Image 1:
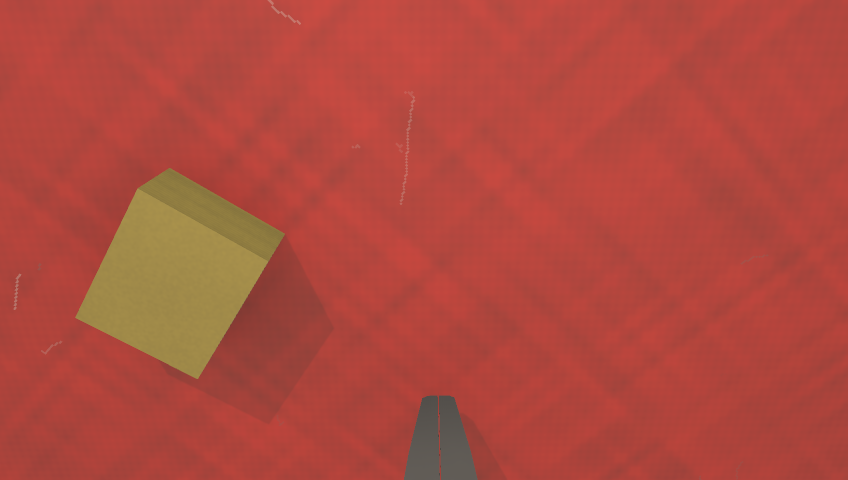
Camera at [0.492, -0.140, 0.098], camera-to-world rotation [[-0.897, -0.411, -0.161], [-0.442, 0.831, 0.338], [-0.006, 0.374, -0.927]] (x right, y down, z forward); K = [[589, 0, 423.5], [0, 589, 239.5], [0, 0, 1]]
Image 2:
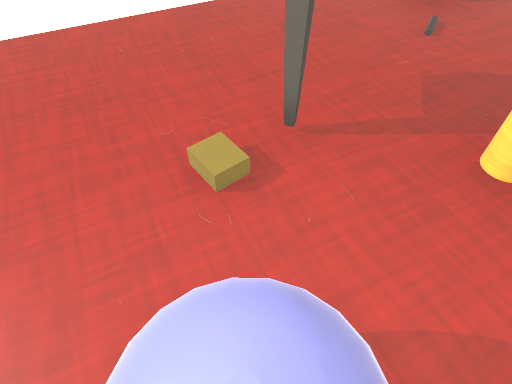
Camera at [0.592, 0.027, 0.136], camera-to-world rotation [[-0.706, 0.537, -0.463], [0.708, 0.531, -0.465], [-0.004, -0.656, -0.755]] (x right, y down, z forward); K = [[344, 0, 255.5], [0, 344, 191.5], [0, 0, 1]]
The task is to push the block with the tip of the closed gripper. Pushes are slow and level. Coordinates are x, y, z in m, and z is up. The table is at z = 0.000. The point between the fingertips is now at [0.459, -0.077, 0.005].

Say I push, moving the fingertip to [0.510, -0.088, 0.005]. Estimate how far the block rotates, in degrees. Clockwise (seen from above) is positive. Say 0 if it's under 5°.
-36

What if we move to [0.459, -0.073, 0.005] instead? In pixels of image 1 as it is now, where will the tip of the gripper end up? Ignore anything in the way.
[428, 422]

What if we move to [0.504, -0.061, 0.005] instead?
[183, 381]
